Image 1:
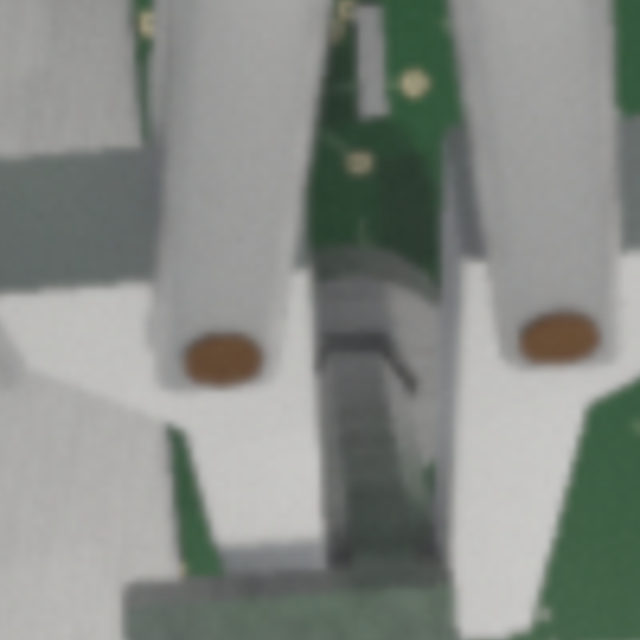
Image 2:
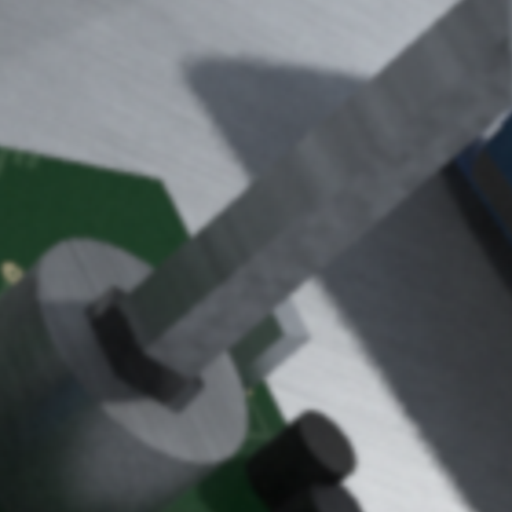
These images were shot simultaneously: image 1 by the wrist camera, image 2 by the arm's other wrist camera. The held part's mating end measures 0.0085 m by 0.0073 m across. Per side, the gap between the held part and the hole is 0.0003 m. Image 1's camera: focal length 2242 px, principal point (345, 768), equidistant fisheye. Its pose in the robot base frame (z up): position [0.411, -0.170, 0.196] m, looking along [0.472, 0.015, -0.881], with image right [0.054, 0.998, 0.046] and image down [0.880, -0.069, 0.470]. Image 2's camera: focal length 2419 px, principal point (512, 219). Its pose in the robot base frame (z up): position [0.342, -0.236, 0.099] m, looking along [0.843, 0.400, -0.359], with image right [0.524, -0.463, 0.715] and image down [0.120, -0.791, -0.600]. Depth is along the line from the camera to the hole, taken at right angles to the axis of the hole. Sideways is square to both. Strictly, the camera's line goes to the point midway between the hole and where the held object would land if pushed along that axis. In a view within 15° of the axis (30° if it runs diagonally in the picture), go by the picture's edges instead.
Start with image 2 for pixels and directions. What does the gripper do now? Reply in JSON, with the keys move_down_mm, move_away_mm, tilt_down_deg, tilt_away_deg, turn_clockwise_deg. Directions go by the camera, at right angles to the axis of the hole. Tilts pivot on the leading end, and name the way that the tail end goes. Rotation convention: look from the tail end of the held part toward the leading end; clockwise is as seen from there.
{"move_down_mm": 0.0, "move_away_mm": 0.0, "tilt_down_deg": 0, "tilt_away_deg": 0, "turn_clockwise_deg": 0}
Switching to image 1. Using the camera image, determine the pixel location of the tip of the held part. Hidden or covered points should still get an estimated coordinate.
(356, 391)
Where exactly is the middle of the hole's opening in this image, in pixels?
(355, 385)
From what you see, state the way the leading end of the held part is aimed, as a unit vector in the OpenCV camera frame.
[-0.04, -0.47, 0.88]
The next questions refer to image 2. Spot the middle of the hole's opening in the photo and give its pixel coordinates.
(145, 348)
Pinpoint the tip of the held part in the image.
(161, 334)
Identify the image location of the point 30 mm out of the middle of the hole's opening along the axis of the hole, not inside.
(450, 81)
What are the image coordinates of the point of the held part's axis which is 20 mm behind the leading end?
(361, 160)
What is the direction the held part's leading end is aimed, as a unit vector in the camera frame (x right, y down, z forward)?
[-0.72, 0.59, 0.36]
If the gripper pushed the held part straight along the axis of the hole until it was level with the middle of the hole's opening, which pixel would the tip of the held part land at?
(145, 348)
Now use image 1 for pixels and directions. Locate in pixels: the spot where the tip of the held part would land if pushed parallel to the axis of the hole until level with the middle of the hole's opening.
(355, 385)
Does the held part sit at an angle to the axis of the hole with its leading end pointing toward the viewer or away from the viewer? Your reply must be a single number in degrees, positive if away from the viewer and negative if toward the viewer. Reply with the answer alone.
0
